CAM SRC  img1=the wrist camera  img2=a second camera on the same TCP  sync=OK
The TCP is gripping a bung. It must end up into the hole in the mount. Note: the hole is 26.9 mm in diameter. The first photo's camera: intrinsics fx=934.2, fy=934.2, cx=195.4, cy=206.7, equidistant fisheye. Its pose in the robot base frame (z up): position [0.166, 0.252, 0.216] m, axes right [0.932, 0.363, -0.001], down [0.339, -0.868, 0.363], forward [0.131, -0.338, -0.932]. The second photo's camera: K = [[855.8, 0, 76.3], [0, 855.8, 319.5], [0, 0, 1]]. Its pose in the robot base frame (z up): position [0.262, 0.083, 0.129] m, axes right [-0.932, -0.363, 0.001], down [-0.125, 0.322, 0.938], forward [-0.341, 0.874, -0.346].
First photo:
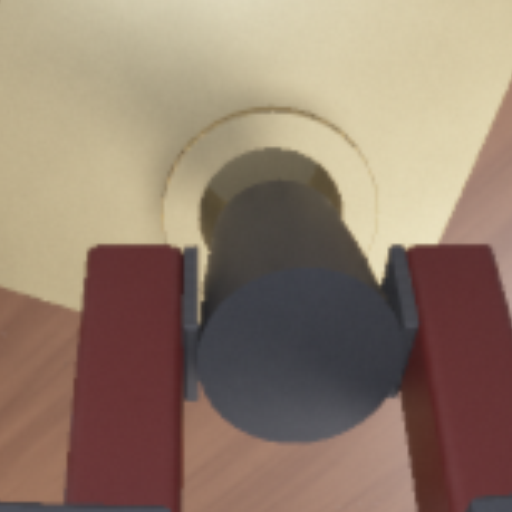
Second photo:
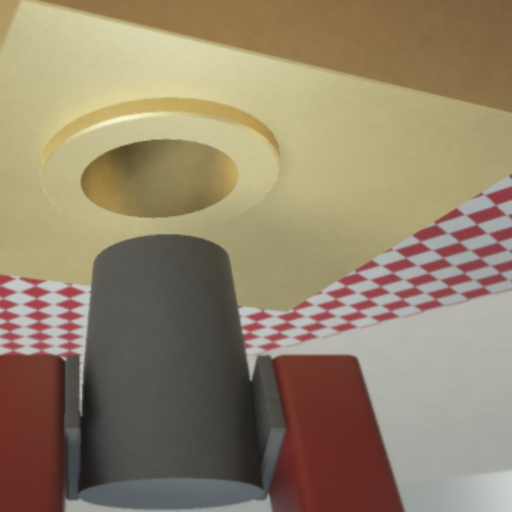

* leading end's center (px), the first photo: (278, 242)
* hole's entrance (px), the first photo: (271, 217)
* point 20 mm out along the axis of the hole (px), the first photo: (280, 262)
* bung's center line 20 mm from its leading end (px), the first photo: (289, 297)
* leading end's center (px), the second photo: (160, 265)
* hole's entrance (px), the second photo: (159, 181)
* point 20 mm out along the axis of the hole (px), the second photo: (163, 290)
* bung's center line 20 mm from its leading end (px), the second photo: (165, 380)
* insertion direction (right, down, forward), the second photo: [0.00, -0.94, 0.35]
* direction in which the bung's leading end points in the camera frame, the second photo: [0.00, -0.93, 0.36]
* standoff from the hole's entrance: 15 mm
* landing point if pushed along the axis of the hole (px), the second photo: (157, 185)
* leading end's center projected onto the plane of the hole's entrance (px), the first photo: (271, 210)

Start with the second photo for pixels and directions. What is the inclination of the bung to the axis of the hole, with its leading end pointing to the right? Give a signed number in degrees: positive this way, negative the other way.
0

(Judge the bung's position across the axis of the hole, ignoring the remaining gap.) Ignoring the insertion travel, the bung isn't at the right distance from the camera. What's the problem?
It's too far from the camera.

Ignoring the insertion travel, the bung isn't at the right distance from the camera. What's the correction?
Bring it closer to the camera.

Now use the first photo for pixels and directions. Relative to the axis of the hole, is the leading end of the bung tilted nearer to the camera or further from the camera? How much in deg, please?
nearer, 1°

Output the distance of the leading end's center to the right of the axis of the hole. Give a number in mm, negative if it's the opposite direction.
0
